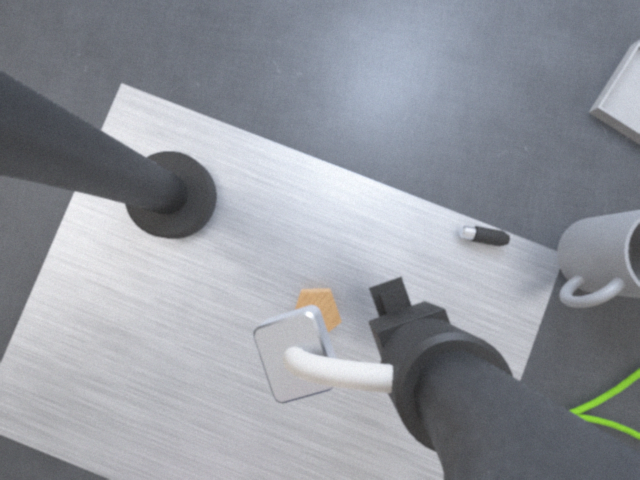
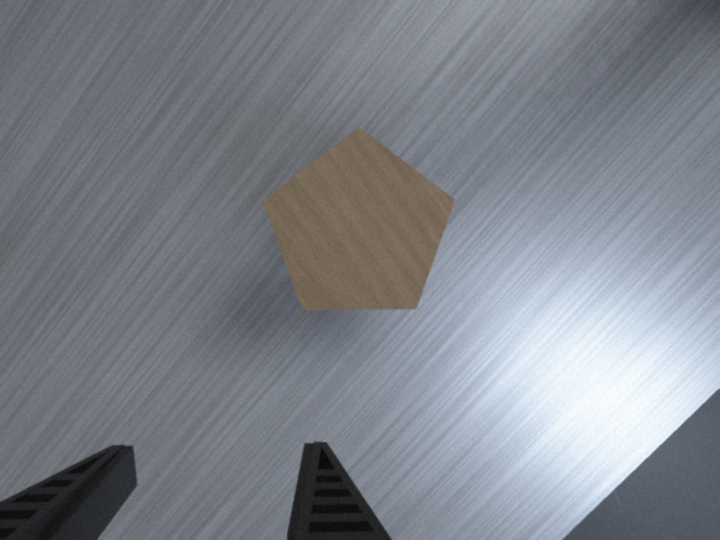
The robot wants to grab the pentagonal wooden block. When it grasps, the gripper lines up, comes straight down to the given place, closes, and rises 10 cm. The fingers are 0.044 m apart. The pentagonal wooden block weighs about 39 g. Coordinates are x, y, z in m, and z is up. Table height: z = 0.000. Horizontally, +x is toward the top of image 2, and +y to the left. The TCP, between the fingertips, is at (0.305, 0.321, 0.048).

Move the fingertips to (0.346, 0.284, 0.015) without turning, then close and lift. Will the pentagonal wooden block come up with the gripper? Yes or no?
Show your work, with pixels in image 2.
Open fingertips: (290, 284) and (426, 283)
Their height above the table: 0.015 m
Way in: clear.
The fingers overlap it by 0.029 m from their tips.
Width at the pads: 0.032 m
Once gripped, the pads press on it about 20° from head-on.
Weight: about 39 g
Center of mass: (358, 225), 0.019 m horizontally from the middle of where it's gripped
The pads can hold that.
Answer: Yes

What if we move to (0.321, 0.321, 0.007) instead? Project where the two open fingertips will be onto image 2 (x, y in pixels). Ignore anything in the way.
(190, 350) and (316, 348)

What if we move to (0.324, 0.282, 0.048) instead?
(284, 395) and (455, 393)

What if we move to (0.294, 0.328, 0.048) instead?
(113, 501) and (280, 498)

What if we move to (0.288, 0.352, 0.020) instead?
(89, 459) and (222, 457)
